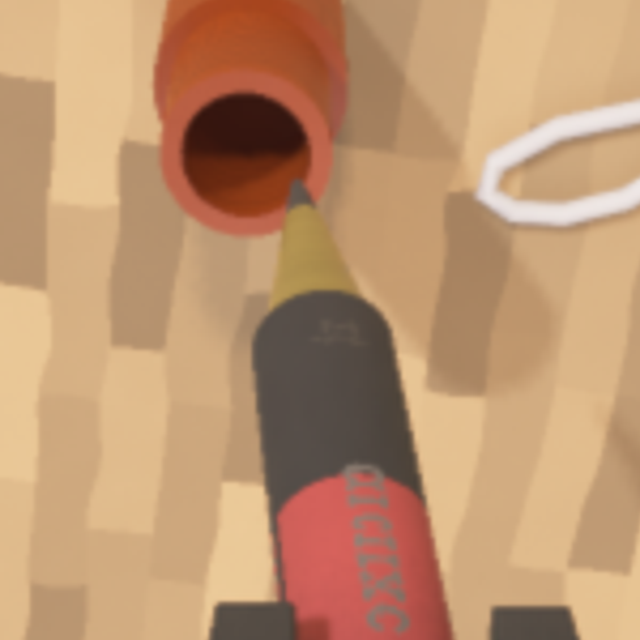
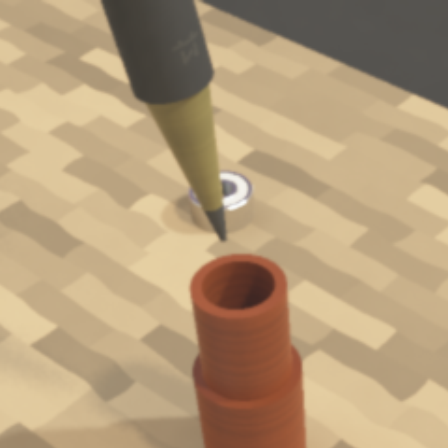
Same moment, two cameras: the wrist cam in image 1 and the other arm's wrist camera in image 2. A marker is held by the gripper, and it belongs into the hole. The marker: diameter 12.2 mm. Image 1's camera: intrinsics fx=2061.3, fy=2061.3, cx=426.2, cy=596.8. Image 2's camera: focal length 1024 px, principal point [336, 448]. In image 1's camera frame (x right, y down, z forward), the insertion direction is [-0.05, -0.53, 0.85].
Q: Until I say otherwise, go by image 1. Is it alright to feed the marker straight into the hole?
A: Not yet. Tilt the marker's tail end 5 degrees left and 8 degrees toward the camera, pivoting on its leading end. Move the marker 5.2 mm left and 2.7 mm away from the camera. Then guide it straight in.
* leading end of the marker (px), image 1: [297, 184]
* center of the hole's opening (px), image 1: [246, 155]
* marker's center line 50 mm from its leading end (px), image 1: [346, 503]
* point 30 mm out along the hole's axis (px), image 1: [237, 271]
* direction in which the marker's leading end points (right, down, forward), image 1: [-0.12, -0.64, 0.76]
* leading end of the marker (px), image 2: [223, 239]
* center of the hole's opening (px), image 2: [238, 285]
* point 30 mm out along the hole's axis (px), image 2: [222, 139]
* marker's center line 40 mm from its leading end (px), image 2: [149, 6]
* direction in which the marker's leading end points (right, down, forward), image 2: [0.17, 0.64, 0.75]
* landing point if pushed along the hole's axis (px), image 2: [231, 306]
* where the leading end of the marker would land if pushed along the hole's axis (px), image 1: [298, 132]
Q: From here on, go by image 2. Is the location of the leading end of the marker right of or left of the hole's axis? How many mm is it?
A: left, 1.6 mm
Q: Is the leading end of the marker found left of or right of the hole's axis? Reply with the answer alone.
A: left
